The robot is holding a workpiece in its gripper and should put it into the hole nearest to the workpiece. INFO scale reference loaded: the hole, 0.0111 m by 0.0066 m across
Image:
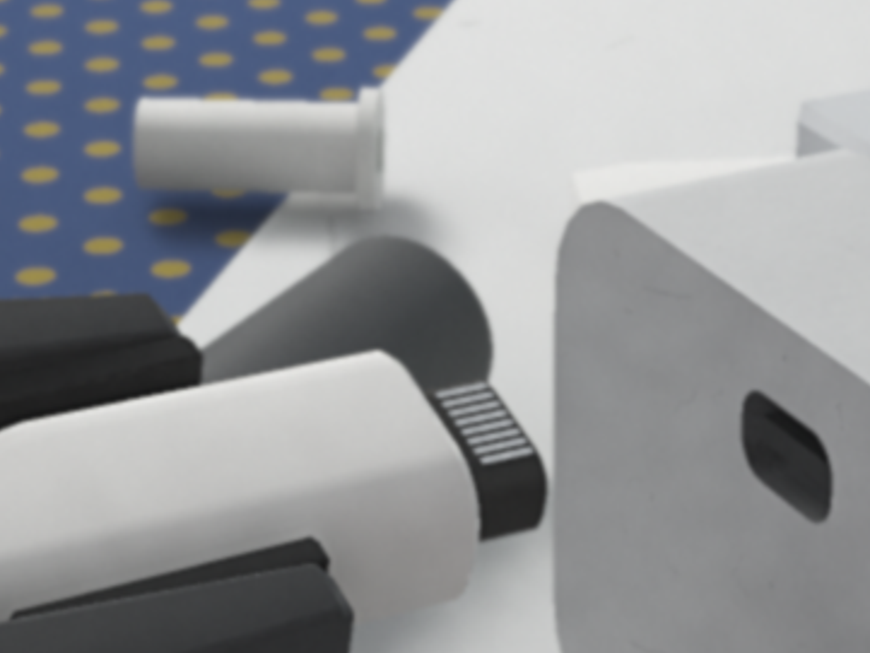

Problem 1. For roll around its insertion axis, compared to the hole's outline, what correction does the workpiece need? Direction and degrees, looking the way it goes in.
Counterclockwise 15°
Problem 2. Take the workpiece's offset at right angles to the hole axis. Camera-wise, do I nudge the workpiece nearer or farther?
nearer
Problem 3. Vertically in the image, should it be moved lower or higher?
Lower
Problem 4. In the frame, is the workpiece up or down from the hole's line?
It's up from the line in the frame.
